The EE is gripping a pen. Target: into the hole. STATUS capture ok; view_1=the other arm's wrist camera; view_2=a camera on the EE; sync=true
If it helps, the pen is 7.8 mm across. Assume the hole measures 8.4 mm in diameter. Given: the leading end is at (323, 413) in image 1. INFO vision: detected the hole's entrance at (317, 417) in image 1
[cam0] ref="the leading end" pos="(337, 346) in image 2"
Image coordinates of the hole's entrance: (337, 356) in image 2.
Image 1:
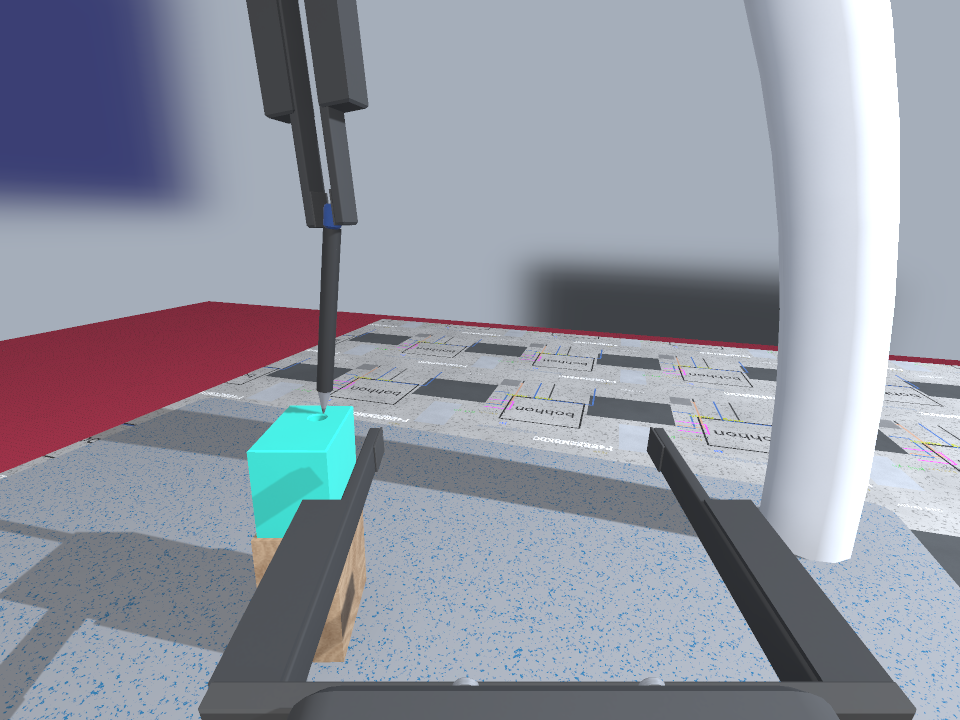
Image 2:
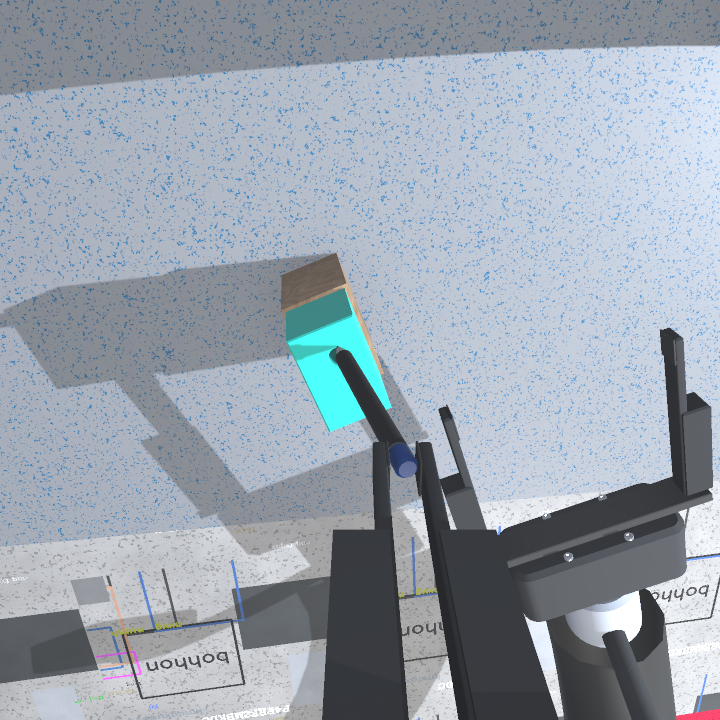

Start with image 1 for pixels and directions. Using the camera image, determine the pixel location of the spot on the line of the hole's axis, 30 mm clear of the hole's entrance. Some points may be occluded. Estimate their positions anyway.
(312, 358)
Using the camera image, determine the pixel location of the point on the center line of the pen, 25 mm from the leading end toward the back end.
(325, 366)
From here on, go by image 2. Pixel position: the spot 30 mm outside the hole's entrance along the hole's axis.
(343, 384)
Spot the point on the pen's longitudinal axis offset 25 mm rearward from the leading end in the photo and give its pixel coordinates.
(350, 369)
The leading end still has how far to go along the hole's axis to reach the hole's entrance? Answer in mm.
0.2 mm
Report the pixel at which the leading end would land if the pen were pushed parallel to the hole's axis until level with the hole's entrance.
(337, 346)
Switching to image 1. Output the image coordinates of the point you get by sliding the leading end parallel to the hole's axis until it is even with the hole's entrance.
(323, 413)
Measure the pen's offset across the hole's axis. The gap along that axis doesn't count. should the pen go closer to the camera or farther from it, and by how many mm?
closer to the camera, 4.0 mm
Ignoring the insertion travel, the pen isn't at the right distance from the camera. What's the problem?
It's too far from the camera.
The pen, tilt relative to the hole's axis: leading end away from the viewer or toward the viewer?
away
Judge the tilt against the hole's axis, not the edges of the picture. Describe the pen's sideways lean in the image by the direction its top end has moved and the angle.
Right, 6°
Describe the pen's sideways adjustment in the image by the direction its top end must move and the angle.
Left, 6°
